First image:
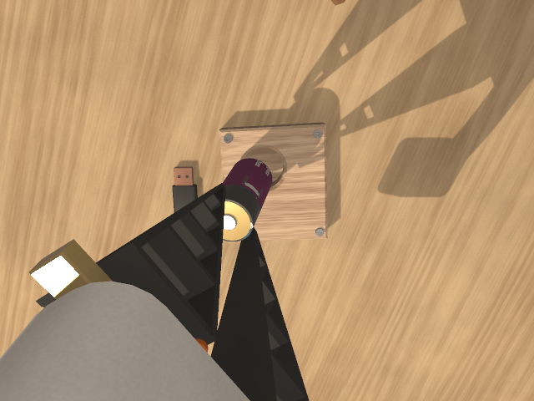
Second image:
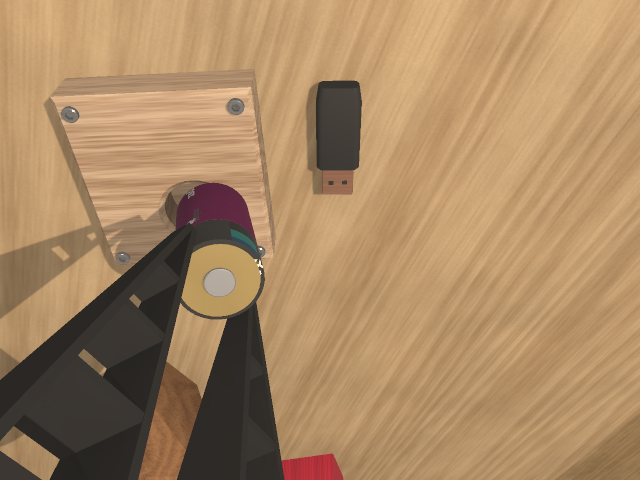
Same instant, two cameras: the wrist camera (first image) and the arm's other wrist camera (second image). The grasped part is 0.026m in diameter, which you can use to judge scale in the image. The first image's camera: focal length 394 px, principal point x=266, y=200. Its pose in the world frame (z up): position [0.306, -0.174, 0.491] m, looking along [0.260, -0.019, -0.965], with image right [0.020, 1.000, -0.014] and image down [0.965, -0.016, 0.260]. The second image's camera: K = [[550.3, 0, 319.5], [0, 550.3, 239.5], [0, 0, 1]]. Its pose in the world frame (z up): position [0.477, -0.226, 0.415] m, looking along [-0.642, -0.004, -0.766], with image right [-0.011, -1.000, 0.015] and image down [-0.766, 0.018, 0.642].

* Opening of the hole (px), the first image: x=262, y=168
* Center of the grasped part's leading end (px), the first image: x=251, y=177
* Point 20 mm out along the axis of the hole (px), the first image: x=262, y=174
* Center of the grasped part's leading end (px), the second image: x=213, y=216
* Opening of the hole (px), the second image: x=199, y=213
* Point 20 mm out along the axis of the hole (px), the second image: x=190, y=248
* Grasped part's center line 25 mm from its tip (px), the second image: x=215, y=244
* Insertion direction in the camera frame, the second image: [-0.01, -0.64, 0.77]
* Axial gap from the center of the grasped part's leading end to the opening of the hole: 6.9 mm
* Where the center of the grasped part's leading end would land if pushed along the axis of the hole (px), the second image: x=215, y=205
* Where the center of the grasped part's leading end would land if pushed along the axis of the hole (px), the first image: x=252, y=175
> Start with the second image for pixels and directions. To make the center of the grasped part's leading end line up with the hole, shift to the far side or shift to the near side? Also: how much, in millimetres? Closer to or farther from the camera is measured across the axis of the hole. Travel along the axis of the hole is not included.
5.9 mm to the far side
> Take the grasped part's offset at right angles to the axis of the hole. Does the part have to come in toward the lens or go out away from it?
out
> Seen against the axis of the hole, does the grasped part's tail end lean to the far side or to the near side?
Near side
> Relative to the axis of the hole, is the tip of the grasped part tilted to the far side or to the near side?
Far side
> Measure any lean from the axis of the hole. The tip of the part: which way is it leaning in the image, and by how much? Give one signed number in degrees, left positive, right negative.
6.2°
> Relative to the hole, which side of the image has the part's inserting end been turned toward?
Left
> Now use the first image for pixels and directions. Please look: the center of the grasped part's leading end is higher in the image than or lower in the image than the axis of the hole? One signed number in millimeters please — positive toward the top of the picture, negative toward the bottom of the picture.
-4.1
